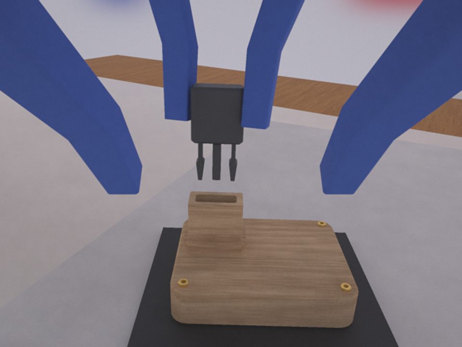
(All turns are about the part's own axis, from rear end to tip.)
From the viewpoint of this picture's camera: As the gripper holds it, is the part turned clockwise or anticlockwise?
anticlockwise
